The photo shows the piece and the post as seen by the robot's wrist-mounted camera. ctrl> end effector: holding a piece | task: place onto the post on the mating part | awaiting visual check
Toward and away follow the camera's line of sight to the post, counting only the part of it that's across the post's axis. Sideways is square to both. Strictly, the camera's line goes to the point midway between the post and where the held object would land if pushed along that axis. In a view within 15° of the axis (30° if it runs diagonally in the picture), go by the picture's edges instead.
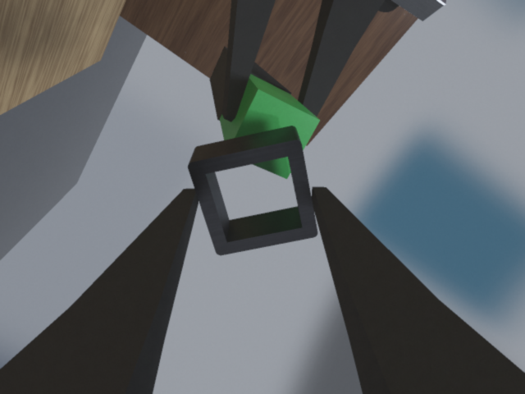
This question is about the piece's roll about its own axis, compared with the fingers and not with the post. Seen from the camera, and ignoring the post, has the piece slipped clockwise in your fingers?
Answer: No

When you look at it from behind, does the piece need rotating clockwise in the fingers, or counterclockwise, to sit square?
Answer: clockwise

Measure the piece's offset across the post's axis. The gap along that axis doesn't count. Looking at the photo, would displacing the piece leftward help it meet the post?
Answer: No

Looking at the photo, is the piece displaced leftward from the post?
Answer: Yes

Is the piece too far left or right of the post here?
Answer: left

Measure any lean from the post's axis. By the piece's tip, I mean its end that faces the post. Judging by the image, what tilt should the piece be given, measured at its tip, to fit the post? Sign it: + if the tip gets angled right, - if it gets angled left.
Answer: -7.5°

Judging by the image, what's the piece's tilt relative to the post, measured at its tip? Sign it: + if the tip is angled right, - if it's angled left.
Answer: 7.5°

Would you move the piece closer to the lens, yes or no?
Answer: Yes
